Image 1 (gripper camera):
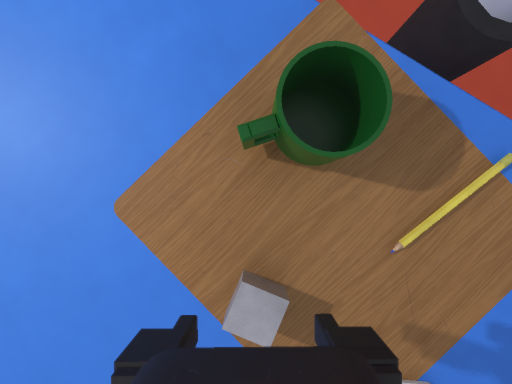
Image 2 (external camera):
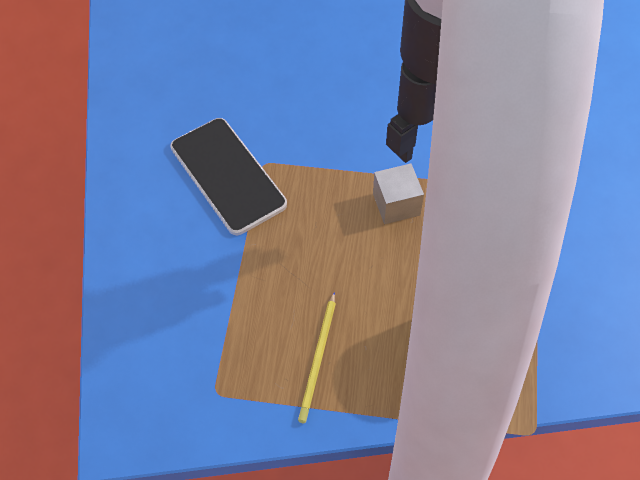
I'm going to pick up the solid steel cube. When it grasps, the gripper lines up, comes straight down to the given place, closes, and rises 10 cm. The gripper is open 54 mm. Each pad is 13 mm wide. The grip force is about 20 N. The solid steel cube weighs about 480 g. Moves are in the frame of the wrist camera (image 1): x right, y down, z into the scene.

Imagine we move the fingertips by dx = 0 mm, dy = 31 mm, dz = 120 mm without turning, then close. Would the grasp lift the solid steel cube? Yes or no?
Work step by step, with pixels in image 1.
Open fingertips: [222, 309] and [289, 308]
Their height above the table: 25 mm
Way in: clear.
The fingers overlap it by 14 mm from their tips.
Width at the pads: 47 mm
Once gripped, the pads press on it about 15° from head-on.
Weight: about 480 g
Center of mass: [255, 306], 1 mm horizontally from the middle of where it's gripped
The pads can hold that.
Answer: Yes

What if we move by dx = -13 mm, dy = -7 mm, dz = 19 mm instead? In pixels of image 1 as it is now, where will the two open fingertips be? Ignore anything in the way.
[177, 301] and [282, 300]

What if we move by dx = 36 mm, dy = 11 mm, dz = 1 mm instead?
[275, 351] and [391, 350]

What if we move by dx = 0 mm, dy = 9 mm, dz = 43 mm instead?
[209, 316] and [302, 315]

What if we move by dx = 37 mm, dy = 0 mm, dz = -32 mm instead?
[283, 361] and [426, 359]

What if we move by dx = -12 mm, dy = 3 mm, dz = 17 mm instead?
[180, 320] and [286, 319]

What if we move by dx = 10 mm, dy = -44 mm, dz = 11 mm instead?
[221, 231] and [330, 230]

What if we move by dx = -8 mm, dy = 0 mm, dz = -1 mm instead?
[180, 329] and [297, 328]

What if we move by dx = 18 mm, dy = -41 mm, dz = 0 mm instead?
[236, 239] and [352, 238]
